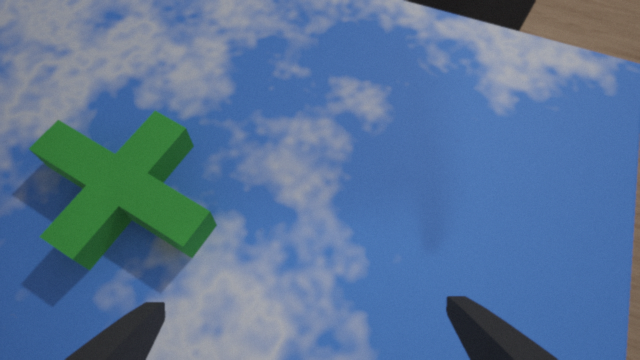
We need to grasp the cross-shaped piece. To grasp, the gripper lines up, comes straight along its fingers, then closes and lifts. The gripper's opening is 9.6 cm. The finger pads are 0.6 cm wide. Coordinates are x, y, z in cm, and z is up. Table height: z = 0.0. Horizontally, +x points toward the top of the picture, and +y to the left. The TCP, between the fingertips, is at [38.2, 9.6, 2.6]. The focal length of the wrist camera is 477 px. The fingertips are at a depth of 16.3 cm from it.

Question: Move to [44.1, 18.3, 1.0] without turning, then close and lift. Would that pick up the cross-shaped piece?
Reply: Yes

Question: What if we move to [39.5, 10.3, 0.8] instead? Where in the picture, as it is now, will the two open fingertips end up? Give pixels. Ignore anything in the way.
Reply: [163, 285] and [411, 281]

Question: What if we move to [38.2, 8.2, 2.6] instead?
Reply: [206, 309] and [486, 304]

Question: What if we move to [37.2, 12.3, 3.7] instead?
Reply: [60, 337] and [371, 330]
